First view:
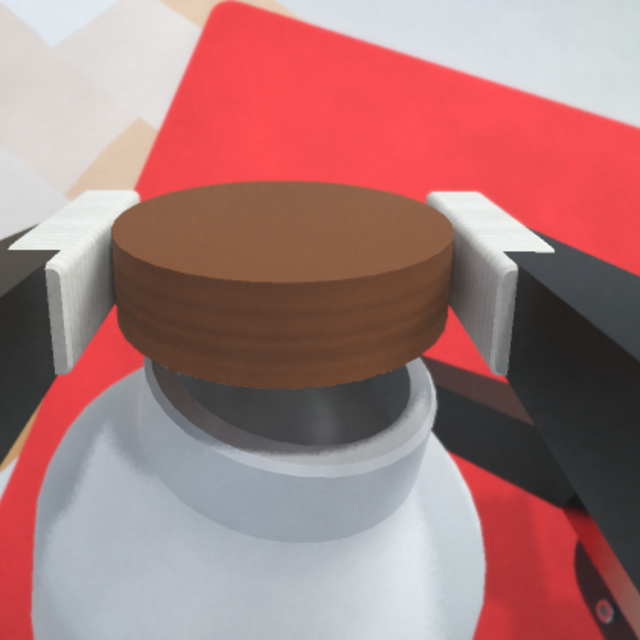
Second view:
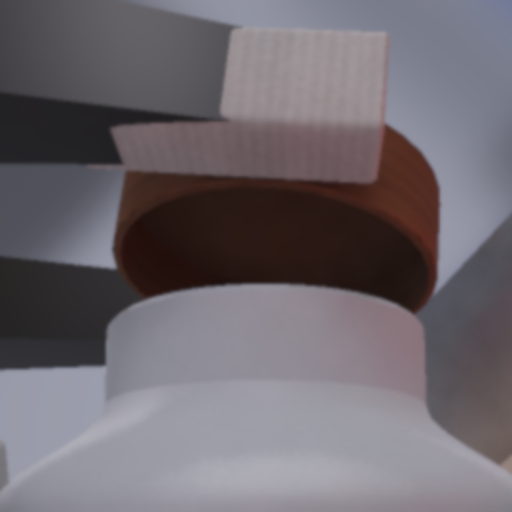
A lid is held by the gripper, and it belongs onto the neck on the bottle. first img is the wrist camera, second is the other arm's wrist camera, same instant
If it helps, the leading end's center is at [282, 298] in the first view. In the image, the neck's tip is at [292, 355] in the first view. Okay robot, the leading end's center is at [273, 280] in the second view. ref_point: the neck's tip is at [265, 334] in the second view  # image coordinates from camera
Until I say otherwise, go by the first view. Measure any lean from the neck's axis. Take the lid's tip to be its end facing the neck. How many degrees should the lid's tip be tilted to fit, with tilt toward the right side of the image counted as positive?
-9°
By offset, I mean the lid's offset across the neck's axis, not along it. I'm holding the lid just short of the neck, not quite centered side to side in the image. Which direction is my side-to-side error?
Leftward.
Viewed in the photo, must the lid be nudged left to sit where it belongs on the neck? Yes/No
No
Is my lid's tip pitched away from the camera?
No.
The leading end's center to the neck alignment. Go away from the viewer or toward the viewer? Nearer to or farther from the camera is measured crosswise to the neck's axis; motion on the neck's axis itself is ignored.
Toward
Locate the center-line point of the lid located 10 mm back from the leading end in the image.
[283, 240]
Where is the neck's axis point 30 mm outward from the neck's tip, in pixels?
[325, 190]
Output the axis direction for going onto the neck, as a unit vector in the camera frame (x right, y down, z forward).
[-0.16, 0.94, 0.31]
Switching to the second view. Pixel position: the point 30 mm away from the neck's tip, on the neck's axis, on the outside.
[265, 155]
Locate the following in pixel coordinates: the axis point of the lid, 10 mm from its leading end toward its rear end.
[279, 227]
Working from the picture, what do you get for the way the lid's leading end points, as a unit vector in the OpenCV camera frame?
[-0.10, 0.96, -0.27]
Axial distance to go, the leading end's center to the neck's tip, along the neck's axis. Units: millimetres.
10 mm
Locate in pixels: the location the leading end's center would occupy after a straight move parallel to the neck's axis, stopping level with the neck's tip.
[273, 339]
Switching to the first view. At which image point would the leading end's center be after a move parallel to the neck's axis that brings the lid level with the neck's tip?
[273, 349]
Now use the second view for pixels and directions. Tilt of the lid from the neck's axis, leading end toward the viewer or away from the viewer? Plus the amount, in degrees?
9° toward
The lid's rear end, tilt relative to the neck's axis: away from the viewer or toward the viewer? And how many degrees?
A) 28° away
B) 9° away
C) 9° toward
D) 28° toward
B
